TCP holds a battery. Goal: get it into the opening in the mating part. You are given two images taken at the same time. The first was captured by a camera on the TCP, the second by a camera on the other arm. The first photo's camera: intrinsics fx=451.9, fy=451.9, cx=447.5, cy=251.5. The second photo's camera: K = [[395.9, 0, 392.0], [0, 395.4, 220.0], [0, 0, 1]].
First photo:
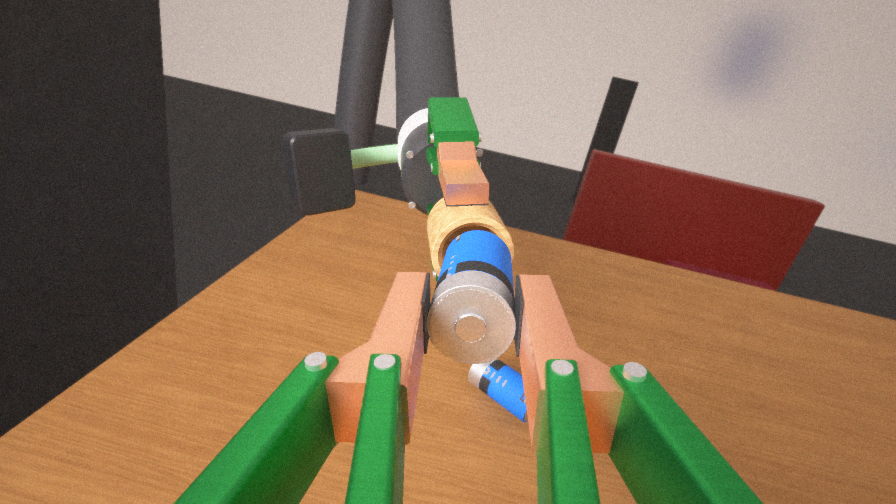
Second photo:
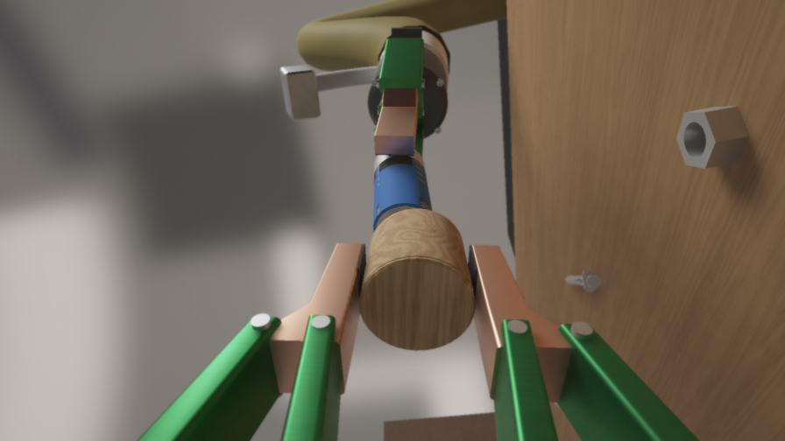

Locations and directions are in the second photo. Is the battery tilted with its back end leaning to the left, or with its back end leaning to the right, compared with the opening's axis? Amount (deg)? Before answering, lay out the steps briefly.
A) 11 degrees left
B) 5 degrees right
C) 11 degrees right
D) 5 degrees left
Tip at (403, 228)
50 mm back along its center line: (399, 167)
If it were straight, that would be at (406, 184)
The difference has a component of 7.7 px to the left
At about 1.9 px/mm, that's 7.7 / 1.9 = 4.1 mm
Its back end leans asin(4.1 / 50) = 5° that way, so its tip points to the right
Answer: D
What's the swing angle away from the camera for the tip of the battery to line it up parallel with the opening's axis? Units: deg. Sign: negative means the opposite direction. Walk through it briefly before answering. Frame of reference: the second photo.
Tip at (403, 228)
50 mm back along its center line: (399, 167)
If it were straight, that would be at (406, 184)
The difference has a component of 18.1 px nearer to the camera
At about 1.79 px/mm, that's 18.1 / 1.79 = 10.1 mm
Its back end leans asin(10.1 / 50) = 12° that way, so its tip points further from the camera
Answer: -12
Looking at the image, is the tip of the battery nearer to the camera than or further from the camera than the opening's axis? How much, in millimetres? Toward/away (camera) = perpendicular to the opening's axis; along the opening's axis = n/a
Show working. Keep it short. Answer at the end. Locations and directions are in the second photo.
The second photo: tip at (403, 228), opening at (416, 250)
The first photo: tip at (477, 261), opening at (473, 255)
Let g be the gap along the axis, d the offset away from the second photo's camera, and s the offset to the right in the second photo
s ≈ -5.3 mm
In the second photo it looks 9.1 mm out along the axis: 0.52 g - 0.86 d - 0.03 s = 9.1
In the first photo it looks 2.8 mm out along the axis: 0.46 g + 0.27 d + 0.85 s = 2.8
Solving: g = 16.2 mm, d = -0.6 mm
Answer: 0.6 mm nearer
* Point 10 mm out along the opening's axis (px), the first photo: (477, 266)
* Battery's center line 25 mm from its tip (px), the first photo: (474, 289)
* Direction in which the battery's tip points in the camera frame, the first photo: [0.10, -0.36, 0.93]
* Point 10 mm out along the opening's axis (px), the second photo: (416, 237)
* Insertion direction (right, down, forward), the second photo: [-0.05, 0.45, -0.89]
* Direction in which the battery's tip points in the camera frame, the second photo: [0.03, 0.62, -0.78]
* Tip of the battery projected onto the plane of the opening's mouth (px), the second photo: (402, 248)
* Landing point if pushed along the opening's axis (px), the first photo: (471, 244)
